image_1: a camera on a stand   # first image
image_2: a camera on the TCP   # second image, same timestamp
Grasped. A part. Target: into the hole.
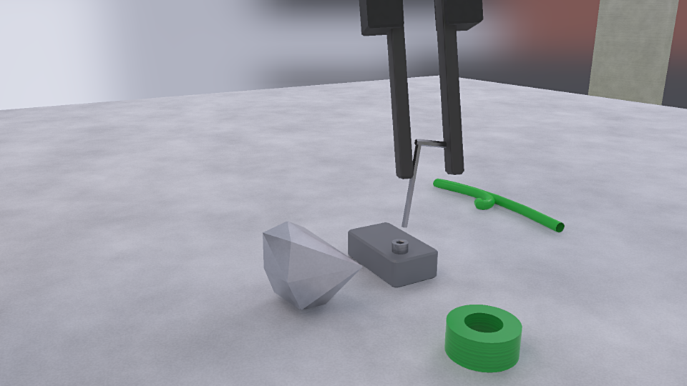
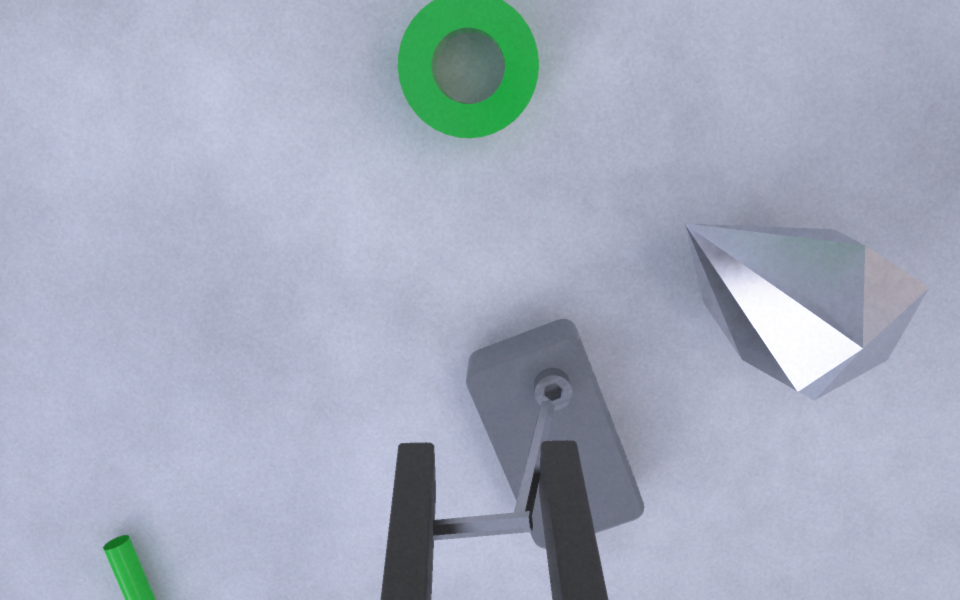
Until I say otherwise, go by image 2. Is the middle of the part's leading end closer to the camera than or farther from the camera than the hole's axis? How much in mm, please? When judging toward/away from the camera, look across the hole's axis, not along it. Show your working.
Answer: Image 2: tip at [547, 406], hole at [553, 393]
Image 1: tip at [404, 227], hole at [400, 242]
Let g be the gap along the axis, d the offset away from image 2's camera, and s the offset to the right in image 2
s ≈ -1.7 mm
In image 2 it looks 2.4 mm out along the axis: 0.37 g + 0.93 d + 0.01 s = 2.4
In image 1 it looks 7.2 mm out along the axis: 0.92 g + 0.35 d - 0.15 s = 7.2
Solving: g = 7.7 mm, d = -0.5 mm
So: Closer, 0.5 mm
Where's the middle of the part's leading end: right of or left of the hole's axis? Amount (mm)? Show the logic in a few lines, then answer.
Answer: Tip at [547, 406], hole at [553, 393]
Gap along the axis ≈ 7.7 mm
Pushed straight in, it lands at [545, 392]
Its miss has a component of 8.1 px left
Scale that way ≈ 4.76 px/mm
Offset = 8.1 / 4.76 = 1.7 mm
So: Left, 1.7 mm
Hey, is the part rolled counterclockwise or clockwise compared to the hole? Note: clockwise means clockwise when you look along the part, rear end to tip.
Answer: Clockwise
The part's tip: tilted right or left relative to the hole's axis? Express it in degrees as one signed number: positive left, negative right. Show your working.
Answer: Tip at [547, 406]
30 mm back along its center line: [529, 484]
If it were straight, that would be at [557, 475]
The difference has a component of 29.0 px left
At about 6.06 px/mm, that's 29.0 / 6.06 = 4.8 mm
Its rear end leans asin(4.8 / 30) = 9° that way, so its tip points right
So: -9
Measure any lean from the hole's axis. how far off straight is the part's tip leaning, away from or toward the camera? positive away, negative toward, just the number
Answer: -2°
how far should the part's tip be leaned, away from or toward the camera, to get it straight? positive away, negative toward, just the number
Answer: +2°
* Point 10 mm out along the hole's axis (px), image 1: [400, 222]
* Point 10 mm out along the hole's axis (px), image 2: [556, 411]
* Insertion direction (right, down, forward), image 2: [0.03, -0.25, 0.97]
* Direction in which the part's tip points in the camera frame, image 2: [0.18, -0.31, 0.94]
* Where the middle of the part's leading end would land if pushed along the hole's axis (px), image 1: [403, 242]
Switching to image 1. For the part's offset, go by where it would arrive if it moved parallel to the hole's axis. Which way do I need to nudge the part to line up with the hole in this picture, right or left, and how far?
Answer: Left, 1.8 mm
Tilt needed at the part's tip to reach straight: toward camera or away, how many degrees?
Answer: Away, 5°
